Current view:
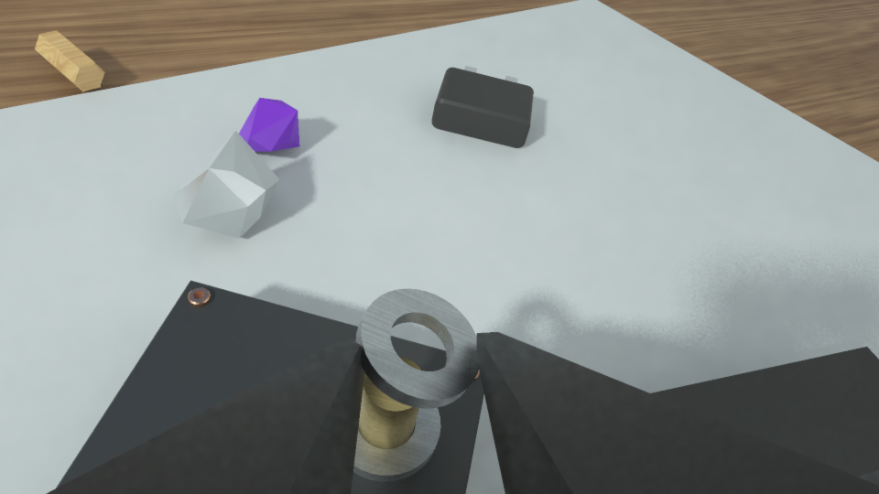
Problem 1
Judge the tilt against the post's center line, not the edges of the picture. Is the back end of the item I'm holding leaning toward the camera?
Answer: No.
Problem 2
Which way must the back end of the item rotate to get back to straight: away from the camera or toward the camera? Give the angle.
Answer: Toward the camera, 3°
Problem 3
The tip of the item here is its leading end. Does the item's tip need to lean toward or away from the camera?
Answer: It needs to lean away from the camera.
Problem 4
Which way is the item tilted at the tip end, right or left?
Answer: Left
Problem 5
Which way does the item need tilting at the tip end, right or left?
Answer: Right
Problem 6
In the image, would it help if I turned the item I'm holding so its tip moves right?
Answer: Yes
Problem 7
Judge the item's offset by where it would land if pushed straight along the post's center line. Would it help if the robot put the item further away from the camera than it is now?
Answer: No
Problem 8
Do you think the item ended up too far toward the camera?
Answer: No
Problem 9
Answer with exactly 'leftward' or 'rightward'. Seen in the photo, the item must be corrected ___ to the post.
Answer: leftward
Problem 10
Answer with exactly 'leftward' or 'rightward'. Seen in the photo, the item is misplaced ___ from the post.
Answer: rightward
